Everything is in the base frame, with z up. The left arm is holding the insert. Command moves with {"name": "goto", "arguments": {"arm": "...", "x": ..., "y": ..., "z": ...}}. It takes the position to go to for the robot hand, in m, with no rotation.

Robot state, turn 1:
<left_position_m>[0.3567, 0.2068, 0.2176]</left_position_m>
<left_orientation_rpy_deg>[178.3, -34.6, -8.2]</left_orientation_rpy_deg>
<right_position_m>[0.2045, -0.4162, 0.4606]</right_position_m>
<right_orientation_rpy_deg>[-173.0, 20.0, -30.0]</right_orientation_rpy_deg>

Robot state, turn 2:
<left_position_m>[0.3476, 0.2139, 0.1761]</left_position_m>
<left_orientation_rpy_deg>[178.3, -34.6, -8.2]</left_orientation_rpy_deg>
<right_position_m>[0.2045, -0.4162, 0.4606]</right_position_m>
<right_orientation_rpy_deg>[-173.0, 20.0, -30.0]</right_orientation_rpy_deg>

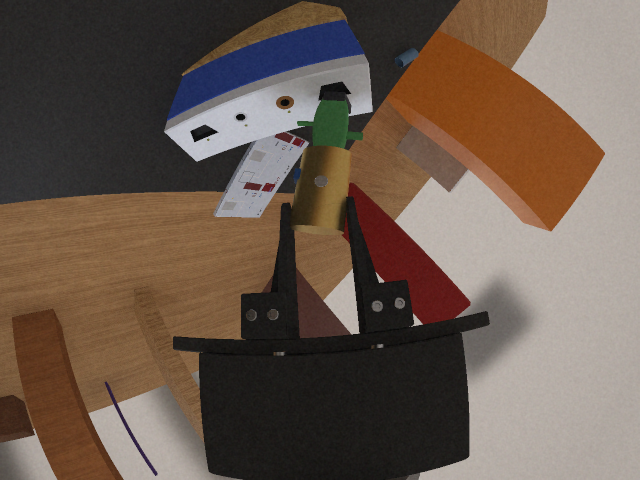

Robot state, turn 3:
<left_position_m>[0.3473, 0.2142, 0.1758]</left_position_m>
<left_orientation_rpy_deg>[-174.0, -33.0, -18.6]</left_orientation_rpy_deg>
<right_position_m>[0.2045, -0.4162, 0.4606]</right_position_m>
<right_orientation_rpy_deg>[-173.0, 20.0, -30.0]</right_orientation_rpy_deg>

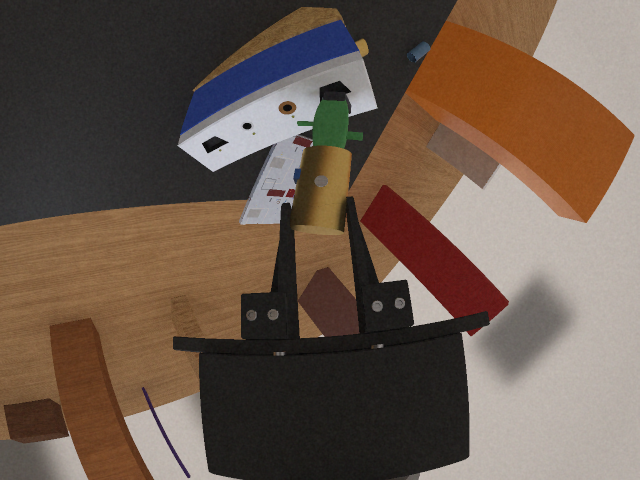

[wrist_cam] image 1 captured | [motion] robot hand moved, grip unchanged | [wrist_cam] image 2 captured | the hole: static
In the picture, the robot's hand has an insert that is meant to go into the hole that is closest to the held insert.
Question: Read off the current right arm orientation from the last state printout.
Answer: [-173.0, 20.0, -30.0]
